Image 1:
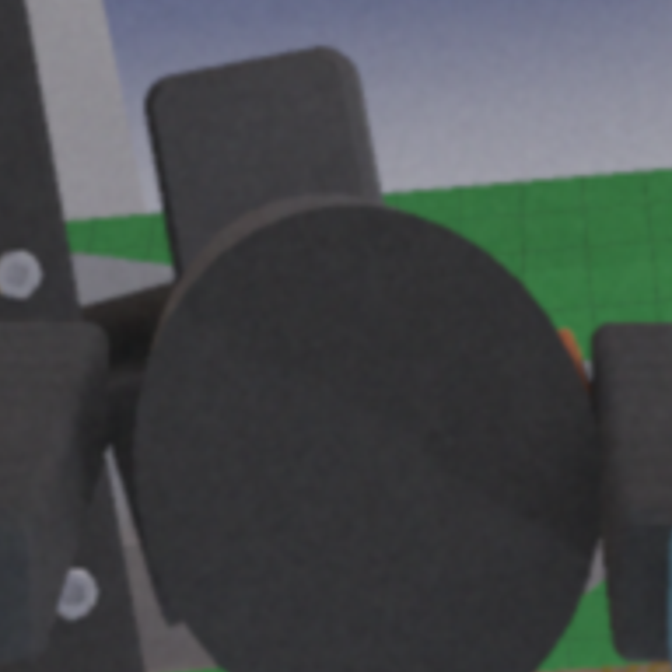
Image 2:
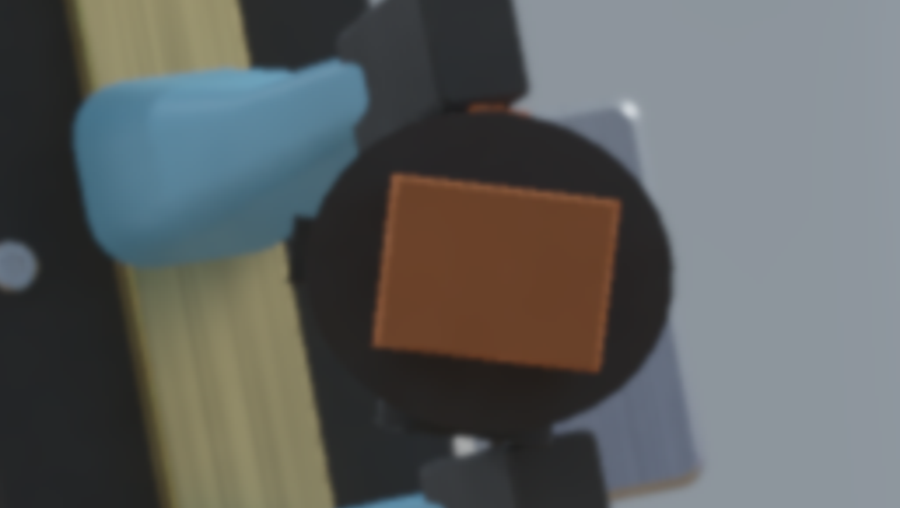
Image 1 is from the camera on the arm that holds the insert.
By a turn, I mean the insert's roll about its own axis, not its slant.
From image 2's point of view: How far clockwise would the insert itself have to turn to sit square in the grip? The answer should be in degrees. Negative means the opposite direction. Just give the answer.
-17
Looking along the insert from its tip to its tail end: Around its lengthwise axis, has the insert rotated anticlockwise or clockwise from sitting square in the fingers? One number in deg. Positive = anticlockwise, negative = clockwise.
-17
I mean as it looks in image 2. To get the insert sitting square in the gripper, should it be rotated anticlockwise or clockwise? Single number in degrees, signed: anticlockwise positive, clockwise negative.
+17
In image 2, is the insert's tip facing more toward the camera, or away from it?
Toward
